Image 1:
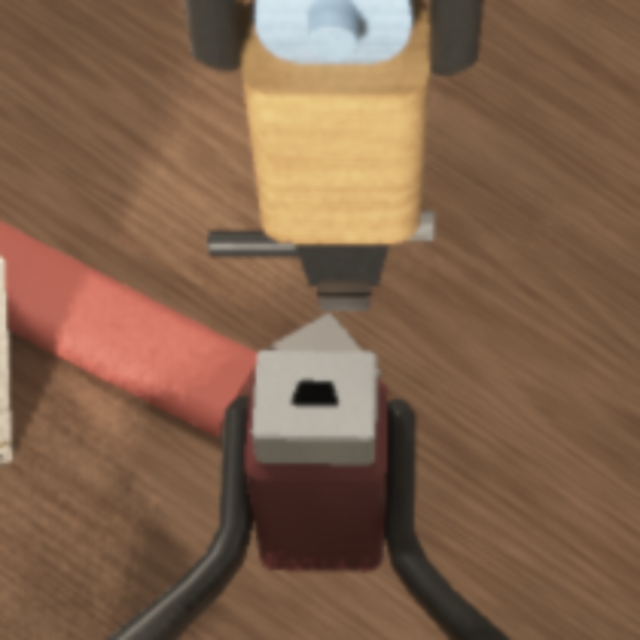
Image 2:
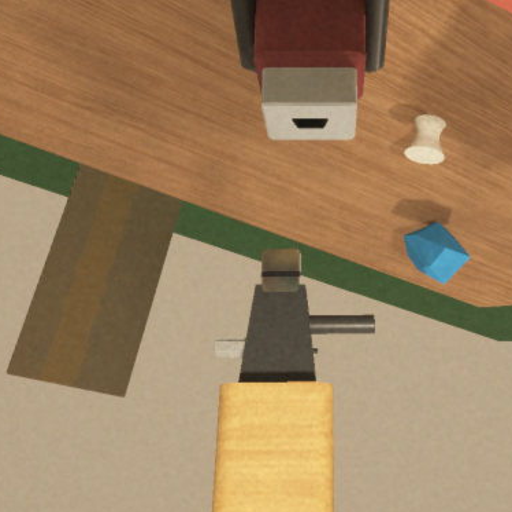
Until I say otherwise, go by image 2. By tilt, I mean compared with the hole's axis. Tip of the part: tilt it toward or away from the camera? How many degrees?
Toward, 5°
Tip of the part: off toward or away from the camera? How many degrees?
Away, 5°
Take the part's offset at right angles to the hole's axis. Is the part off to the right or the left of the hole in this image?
The left
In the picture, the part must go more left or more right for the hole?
More right
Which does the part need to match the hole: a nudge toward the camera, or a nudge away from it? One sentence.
It needs a nudge away from the camera.
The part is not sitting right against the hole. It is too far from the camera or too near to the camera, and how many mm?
Too near to the camera, by 0.8 mm.
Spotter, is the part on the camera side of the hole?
Yes
